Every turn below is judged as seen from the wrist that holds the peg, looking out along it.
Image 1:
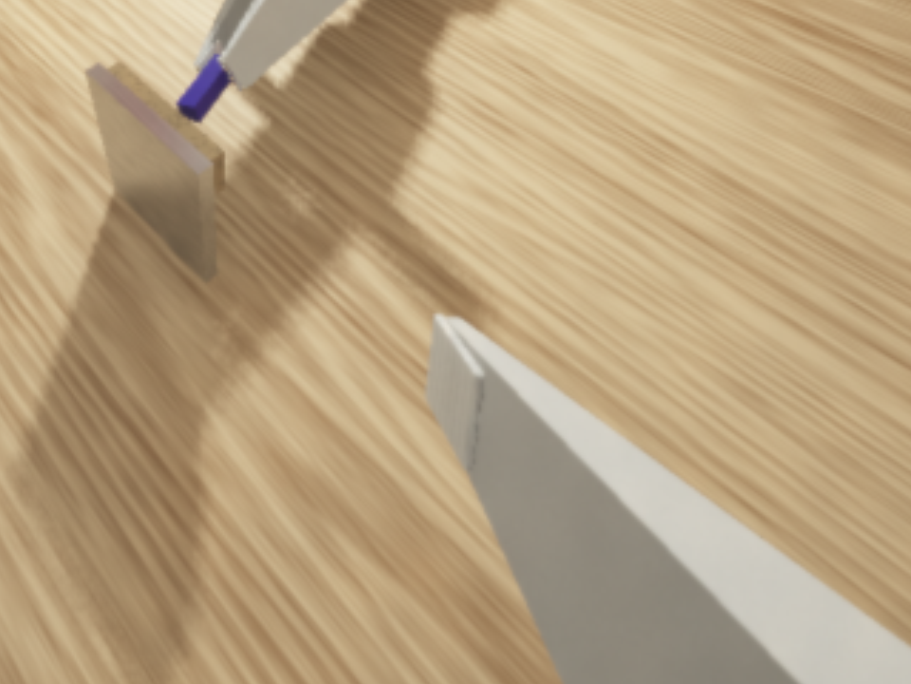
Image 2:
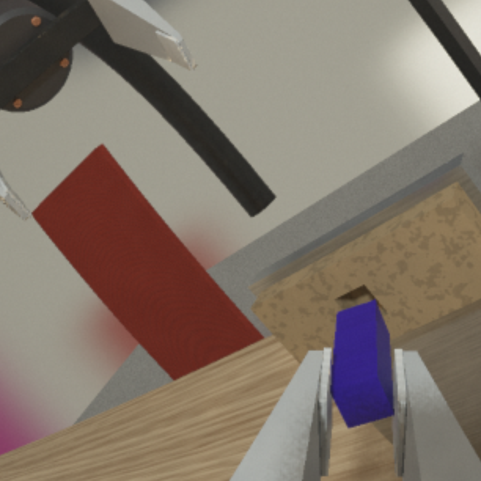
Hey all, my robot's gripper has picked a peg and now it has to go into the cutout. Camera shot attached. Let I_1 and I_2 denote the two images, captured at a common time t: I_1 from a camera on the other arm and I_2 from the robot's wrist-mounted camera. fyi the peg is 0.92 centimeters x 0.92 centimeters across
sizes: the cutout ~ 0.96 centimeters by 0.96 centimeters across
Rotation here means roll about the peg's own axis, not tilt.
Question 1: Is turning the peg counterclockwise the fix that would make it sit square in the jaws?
no

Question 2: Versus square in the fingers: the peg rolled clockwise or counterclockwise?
counterclockwise

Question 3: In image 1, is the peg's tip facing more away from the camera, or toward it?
toward
